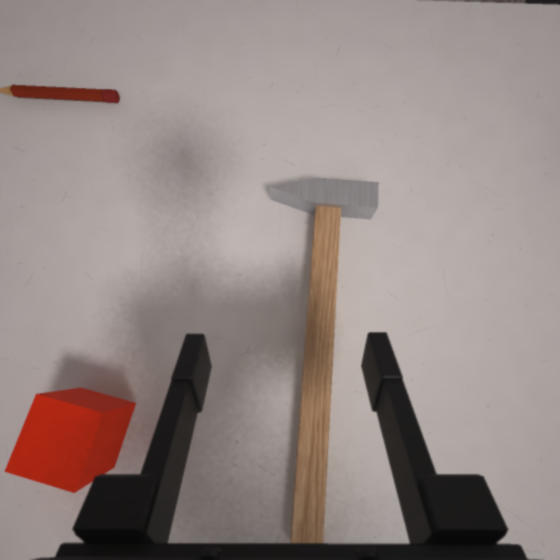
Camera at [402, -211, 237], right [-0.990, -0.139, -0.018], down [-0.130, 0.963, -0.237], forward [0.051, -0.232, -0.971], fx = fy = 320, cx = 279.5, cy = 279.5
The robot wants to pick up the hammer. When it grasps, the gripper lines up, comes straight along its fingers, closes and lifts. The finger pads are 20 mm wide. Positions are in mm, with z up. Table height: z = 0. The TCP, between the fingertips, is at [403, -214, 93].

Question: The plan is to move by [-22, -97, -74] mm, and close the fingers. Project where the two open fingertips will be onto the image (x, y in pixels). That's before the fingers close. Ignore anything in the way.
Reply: [287, 223] and [380, 222]

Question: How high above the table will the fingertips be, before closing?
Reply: 19 mm

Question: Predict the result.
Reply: It's held firmly, and lifts cleanly.
